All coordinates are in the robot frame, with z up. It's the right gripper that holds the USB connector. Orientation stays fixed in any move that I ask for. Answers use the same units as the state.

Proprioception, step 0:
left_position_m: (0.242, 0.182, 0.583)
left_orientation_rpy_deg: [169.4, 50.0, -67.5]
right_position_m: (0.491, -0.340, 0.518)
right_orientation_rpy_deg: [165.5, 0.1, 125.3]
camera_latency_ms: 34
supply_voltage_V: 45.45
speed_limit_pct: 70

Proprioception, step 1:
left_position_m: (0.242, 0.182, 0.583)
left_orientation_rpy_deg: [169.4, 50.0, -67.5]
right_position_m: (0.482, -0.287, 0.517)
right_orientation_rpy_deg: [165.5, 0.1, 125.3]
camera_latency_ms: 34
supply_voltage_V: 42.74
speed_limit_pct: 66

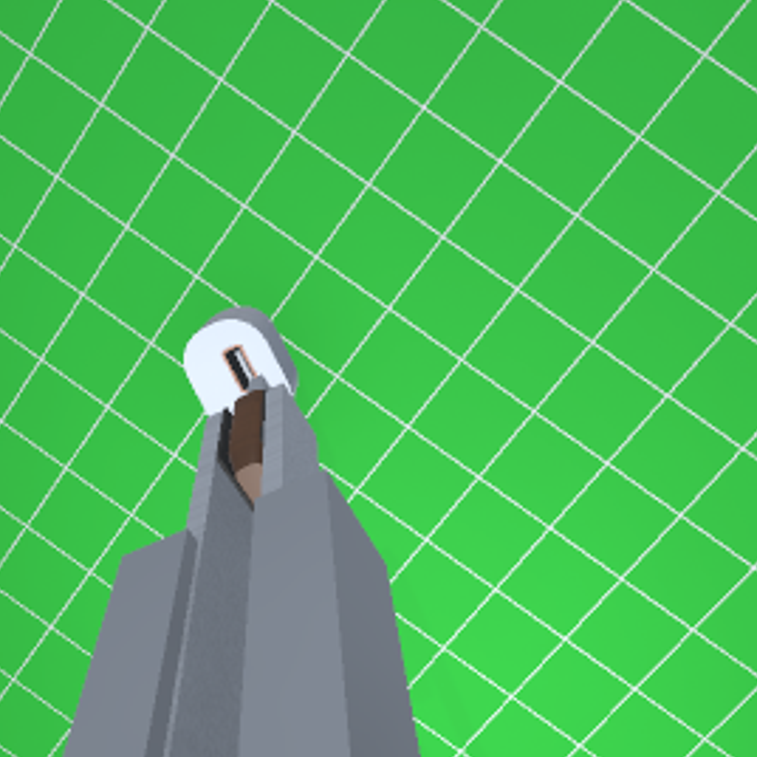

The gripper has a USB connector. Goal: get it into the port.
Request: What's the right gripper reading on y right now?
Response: -0.287 m
